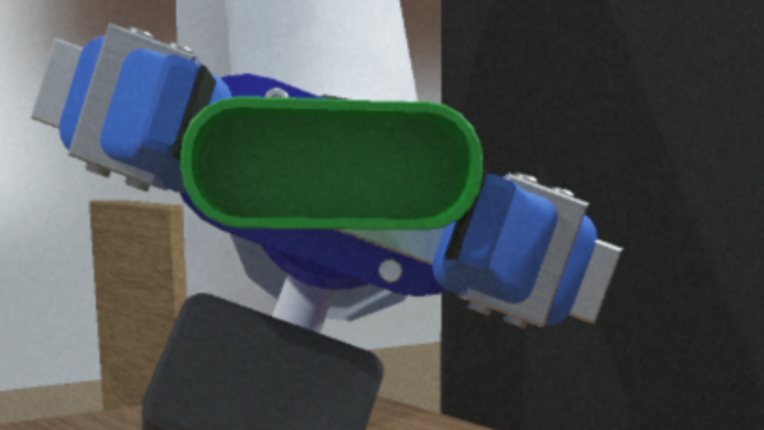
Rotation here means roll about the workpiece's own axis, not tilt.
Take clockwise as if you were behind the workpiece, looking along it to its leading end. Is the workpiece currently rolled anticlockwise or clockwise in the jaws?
Clockwise
